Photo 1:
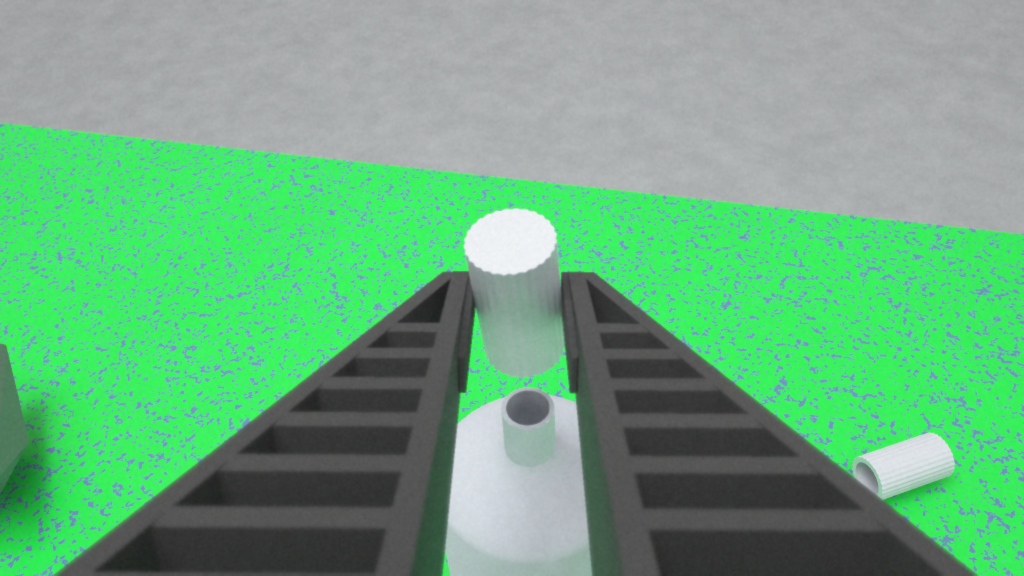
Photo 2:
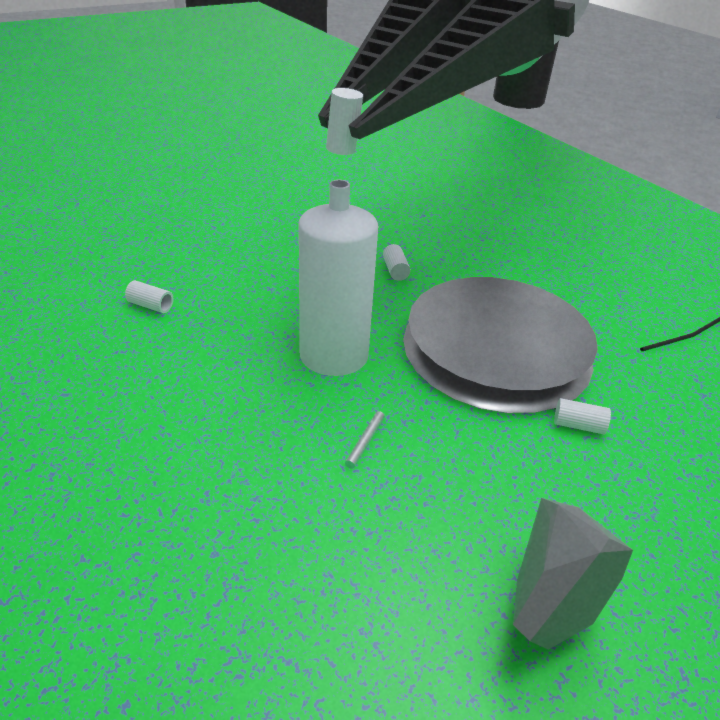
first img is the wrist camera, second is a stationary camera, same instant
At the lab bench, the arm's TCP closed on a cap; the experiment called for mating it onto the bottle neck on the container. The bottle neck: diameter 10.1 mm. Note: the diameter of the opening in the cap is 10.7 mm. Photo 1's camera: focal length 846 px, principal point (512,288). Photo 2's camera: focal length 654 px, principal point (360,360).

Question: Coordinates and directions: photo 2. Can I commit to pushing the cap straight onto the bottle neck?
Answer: No. Tilt the cap's top 5° to the left, pivoting on its bottom. Then slide it straight on.

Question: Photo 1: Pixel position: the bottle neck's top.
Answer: (527,407)

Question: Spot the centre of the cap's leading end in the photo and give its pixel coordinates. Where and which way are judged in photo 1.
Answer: (524,344)

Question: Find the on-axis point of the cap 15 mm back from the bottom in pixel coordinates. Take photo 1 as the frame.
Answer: (516,287)

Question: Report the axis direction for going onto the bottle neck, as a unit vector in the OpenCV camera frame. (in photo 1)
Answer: [0.04, 0.72, 0.70]

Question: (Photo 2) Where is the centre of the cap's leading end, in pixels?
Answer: (340,149)

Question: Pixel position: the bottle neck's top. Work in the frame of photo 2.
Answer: (339,183)

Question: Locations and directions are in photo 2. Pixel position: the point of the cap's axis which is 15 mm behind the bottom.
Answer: (344,117)

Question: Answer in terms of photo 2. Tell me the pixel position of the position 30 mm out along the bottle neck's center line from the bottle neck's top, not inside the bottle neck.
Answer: (342,122)

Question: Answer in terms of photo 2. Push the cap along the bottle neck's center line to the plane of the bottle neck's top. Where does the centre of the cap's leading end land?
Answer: (339,183)

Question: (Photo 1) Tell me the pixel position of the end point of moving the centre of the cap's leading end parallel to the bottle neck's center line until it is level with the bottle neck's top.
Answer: (527,406)

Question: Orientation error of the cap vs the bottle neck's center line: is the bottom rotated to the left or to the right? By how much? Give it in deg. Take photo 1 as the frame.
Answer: 3° right
